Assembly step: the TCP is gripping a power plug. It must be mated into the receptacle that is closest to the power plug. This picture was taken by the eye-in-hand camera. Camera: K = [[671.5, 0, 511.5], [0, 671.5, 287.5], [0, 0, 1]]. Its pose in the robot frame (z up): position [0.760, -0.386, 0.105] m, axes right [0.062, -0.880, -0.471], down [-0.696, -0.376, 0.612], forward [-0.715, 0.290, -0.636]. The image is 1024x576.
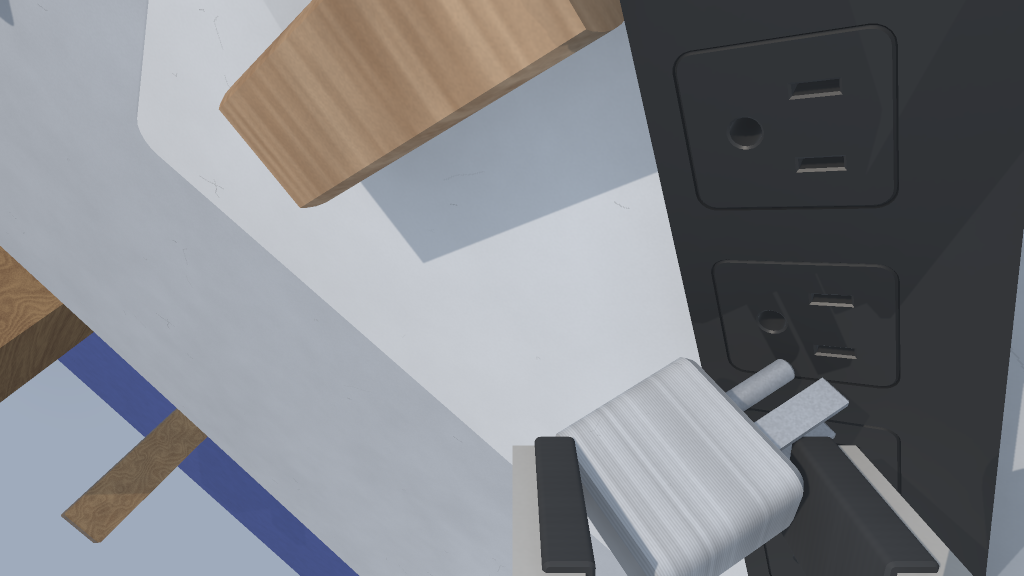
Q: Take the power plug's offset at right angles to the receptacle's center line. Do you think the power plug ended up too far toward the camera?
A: No
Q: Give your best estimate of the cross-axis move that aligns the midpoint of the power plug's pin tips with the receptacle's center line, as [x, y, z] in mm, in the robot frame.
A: [11.1, 6.1, 0.0]
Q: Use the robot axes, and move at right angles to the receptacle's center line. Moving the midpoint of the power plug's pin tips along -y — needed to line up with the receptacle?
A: No
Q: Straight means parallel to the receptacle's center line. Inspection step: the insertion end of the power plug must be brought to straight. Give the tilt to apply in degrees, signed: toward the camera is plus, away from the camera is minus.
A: -11°
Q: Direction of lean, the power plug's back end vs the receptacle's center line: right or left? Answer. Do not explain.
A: Left
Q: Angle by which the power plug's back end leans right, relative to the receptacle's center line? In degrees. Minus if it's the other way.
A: -34
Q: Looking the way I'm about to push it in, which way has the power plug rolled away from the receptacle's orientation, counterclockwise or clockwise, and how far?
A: Clockwise, 18°.
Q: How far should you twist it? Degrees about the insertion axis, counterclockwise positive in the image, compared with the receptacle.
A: +18
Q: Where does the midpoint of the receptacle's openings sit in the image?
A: (803, 324)
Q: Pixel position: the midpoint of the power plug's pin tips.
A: (809, 388)
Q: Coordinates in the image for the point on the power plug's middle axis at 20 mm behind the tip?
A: (728, 442)
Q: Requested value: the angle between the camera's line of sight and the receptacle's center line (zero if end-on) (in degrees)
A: 42
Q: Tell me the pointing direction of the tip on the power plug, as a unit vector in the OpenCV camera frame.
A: [0.86, -0.48, 0.19]
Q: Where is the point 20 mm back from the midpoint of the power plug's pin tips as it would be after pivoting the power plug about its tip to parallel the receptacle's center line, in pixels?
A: (788, 468)
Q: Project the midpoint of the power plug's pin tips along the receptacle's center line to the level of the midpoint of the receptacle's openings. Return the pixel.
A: (813, 373)
